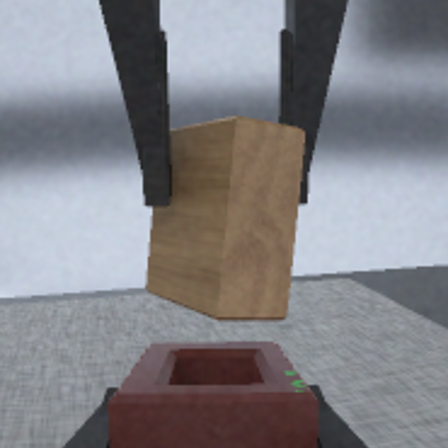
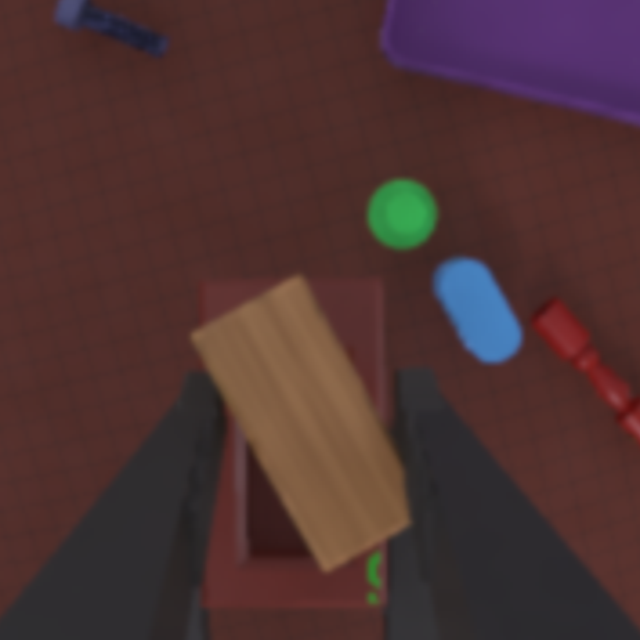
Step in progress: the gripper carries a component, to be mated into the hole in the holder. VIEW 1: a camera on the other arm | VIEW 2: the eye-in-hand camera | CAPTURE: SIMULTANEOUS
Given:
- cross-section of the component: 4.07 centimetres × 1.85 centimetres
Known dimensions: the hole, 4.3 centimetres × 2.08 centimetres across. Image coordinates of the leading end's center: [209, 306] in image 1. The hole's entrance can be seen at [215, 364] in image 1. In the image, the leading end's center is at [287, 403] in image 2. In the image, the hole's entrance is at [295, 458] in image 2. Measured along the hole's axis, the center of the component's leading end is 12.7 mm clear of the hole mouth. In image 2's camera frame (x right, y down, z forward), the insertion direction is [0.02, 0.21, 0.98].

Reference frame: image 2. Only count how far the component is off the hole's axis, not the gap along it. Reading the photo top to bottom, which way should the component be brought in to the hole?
Toward the bottom
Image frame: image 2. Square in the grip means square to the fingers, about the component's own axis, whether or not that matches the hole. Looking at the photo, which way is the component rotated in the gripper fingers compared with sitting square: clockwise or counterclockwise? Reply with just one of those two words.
counterclockwise
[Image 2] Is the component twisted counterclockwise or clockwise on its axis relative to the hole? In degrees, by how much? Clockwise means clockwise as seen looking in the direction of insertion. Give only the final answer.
29° counterclockwise
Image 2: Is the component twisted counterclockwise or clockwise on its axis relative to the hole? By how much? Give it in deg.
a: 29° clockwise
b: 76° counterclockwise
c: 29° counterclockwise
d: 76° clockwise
c
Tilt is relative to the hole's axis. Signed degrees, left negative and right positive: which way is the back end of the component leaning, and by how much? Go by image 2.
+6°
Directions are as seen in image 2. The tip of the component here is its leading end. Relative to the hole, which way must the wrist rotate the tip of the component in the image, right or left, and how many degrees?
Right, 6 degrees
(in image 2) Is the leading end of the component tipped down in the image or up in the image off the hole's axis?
Up
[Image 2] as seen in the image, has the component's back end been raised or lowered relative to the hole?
it's been lowered.
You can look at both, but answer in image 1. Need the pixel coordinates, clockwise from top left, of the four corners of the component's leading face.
[149, 293], [203, 294], [280, 320], [218, 320]
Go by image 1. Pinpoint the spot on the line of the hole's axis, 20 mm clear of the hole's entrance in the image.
[214, 278]
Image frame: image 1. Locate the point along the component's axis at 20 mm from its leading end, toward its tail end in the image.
[217, 226]
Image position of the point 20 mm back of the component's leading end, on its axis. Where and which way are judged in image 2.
[297, 412]
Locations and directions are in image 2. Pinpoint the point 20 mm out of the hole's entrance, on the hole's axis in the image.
[293, 466]
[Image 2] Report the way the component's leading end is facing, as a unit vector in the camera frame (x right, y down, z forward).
[-0.09, 0.15, 0.98]
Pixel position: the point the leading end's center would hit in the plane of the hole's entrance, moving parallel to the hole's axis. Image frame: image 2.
[288, 402]
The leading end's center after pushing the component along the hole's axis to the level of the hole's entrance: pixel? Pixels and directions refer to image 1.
[210, 356]
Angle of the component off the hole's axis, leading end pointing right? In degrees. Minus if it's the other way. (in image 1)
-6
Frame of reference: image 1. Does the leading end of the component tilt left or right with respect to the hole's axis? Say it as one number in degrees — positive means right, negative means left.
-6
